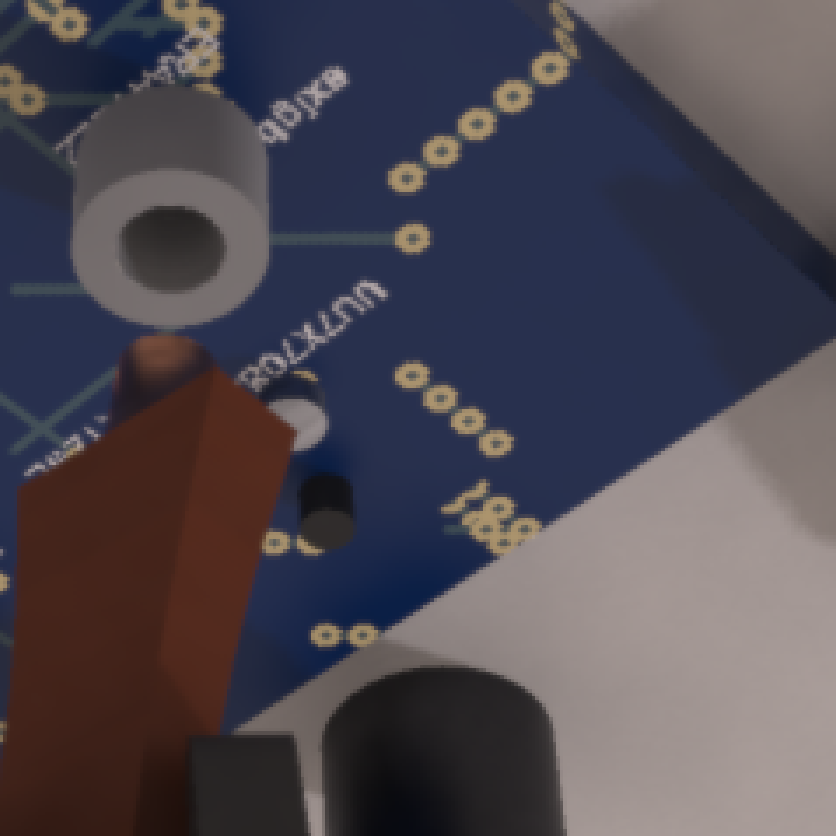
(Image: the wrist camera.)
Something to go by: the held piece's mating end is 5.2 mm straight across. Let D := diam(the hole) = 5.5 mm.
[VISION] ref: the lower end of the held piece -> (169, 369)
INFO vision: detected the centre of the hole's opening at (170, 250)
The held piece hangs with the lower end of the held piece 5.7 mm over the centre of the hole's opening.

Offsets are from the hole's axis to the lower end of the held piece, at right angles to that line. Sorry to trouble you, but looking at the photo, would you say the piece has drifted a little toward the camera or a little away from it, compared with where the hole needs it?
away
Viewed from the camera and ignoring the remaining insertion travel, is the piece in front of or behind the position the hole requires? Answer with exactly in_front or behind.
behind
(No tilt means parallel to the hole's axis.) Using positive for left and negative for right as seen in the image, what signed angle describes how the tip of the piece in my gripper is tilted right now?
-6.2°
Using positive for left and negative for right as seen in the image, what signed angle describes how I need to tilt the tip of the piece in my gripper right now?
6.2°
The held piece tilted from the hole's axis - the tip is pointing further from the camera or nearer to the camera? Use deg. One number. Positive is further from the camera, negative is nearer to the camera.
-5.9
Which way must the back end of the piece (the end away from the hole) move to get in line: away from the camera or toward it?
Toward it
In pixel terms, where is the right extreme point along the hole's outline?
(224, 250)
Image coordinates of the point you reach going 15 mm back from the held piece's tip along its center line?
(131, 601)
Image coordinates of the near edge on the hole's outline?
(170, 206)
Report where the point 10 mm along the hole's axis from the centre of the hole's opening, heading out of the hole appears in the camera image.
(169, 379)
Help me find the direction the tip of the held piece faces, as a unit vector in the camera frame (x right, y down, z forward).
[0.15, -0.78, 0.60]
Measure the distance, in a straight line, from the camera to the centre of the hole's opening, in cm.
14.2 cm
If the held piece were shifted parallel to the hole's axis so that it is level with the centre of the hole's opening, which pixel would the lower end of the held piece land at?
(170, 296)
